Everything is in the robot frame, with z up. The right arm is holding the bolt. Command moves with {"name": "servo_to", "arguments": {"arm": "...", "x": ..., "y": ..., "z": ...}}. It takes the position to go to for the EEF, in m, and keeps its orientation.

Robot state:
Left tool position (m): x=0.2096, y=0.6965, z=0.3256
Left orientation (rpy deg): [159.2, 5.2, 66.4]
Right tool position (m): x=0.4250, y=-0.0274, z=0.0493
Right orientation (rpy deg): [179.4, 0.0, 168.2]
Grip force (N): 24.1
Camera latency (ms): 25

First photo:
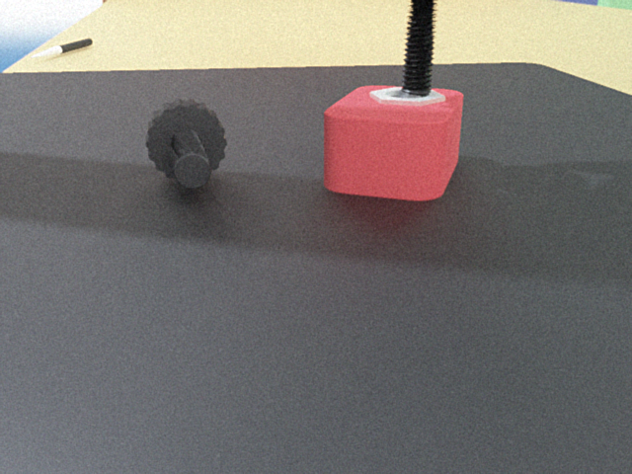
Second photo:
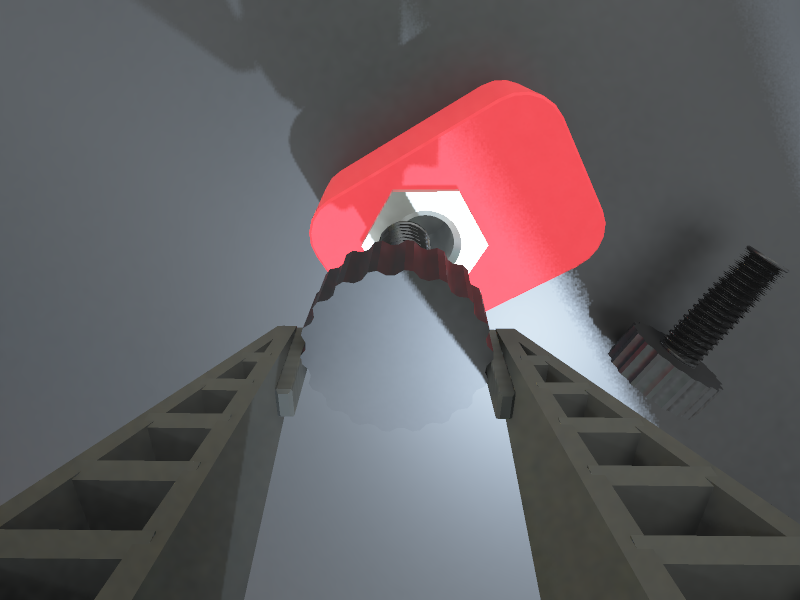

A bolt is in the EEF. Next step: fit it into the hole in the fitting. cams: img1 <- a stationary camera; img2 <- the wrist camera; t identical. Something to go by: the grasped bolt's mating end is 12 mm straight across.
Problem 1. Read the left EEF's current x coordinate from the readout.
0.2096 m
